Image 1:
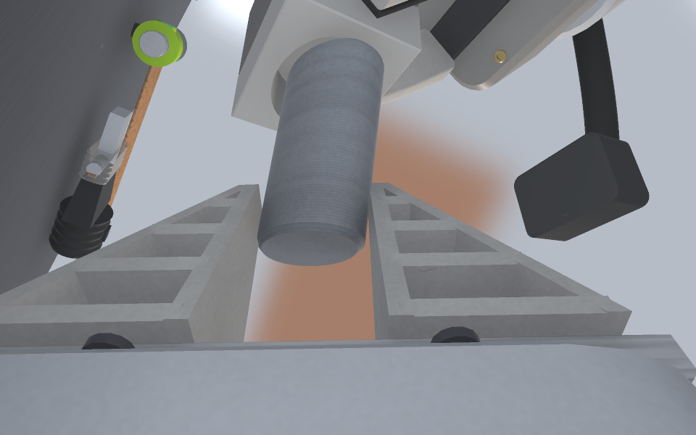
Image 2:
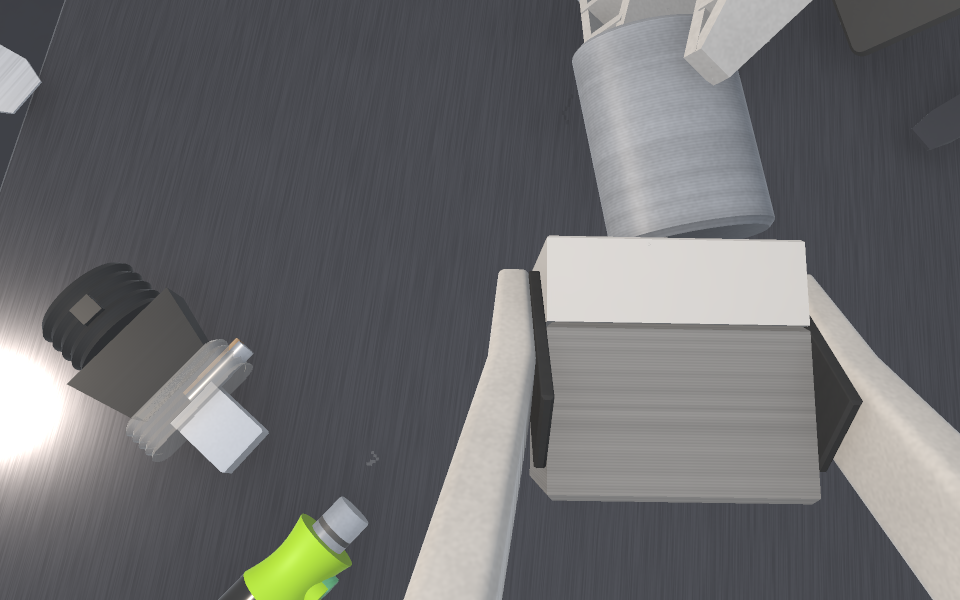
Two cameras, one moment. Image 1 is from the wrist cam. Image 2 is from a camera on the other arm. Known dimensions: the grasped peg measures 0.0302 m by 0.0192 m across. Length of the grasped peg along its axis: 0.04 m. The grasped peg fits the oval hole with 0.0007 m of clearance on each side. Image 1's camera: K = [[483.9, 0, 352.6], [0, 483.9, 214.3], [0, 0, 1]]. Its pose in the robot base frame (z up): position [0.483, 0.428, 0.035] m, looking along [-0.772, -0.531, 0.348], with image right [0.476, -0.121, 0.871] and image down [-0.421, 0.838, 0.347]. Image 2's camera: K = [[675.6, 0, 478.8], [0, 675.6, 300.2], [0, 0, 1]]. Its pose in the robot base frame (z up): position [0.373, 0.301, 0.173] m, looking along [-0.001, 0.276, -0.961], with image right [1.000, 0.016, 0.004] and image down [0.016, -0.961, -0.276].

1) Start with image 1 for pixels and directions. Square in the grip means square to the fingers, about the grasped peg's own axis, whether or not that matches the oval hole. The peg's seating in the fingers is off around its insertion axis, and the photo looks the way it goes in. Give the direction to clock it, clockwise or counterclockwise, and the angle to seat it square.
counterclockwise, 26.0°
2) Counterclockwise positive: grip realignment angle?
+26.0°
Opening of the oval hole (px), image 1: (317, 87)
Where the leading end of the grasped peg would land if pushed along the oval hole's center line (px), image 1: (334, 66)
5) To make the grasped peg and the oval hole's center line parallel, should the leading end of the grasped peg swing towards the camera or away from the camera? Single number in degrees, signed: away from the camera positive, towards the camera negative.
9.2
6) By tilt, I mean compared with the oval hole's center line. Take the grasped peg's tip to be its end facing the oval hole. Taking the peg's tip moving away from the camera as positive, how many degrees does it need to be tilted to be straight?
9.2°
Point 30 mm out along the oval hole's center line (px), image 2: (647, 103)
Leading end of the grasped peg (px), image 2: (693, 241)
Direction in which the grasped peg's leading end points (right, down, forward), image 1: [0.11, -0.93, 0.35]
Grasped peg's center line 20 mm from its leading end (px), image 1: (321, 157)
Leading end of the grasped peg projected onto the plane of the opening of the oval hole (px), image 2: (694, 258)
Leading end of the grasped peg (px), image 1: (334, 77)
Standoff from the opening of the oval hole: 3.2 mm
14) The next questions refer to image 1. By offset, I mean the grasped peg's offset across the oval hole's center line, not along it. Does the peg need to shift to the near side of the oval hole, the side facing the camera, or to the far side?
far
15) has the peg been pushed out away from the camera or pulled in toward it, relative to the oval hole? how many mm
pulled in toward the camera, 6.8 mm
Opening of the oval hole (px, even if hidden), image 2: (651, 258)
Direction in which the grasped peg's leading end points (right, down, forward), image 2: [0.16, 0.97, -0.17]
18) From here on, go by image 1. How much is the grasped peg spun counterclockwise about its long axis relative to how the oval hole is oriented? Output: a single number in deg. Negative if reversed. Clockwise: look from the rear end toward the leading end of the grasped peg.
0.9
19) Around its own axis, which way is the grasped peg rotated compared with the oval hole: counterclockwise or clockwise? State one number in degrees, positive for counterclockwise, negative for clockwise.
0.9
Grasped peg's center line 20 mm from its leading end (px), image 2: (670, 138)
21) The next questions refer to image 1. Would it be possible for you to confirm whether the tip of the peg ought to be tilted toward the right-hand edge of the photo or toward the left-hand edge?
It ought to be tilted toward the left-hand edge.
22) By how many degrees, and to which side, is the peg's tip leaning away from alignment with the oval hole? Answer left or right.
4.8 degrees, right
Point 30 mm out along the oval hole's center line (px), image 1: (310, 195)
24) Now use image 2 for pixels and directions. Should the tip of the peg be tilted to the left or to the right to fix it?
The tip should be tilted to the left.
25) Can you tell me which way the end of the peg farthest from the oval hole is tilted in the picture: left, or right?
Left
